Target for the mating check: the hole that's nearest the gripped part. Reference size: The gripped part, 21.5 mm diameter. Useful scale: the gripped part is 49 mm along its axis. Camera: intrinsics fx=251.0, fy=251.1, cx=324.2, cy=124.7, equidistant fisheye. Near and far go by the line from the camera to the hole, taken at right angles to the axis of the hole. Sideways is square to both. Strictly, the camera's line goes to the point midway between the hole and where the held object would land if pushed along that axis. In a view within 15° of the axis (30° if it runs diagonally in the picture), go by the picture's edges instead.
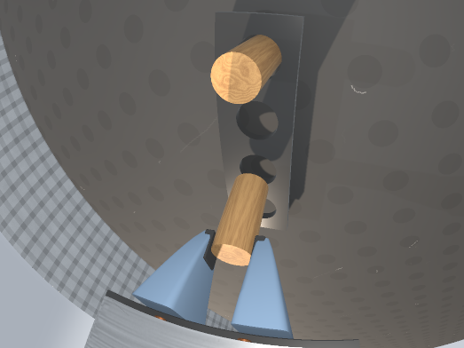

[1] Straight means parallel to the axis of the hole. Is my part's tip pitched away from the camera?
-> No.
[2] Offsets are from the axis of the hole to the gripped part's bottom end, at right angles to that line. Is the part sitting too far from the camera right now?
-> Yes
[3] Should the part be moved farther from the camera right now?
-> No
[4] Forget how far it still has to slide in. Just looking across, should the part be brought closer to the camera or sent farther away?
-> closer
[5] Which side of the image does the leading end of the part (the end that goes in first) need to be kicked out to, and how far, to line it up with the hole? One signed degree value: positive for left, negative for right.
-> -3°
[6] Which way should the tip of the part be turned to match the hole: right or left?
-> Right
